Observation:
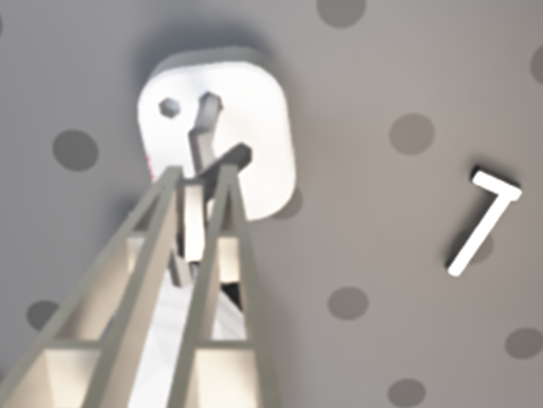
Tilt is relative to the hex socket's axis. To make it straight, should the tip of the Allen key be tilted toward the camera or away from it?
The tip should be tilted 5.8° toward the camera.

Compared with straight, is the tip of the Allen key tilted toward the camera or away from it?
The tip is tilted 5.8° away from the camera.

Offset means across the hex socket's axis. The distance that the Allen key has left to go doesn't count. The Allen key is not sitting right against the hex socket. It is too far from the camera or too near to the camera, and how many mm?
Too near to the camera, by 7.5 mm.

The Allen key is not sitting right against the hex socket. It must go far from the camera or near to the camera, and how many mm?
Far from the camera, by 7.5 mm.

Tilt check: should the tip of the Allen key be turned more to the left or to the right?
left

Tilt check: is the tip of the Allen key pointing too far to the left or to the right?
right

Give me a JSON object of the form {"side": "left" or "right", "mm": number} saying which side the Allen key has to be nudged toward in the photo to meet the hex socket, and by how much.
{"side": "left", "mm": 18.3}

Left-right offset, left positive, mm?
-18.3 mm

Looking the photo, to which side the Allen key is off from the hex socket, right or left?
Right
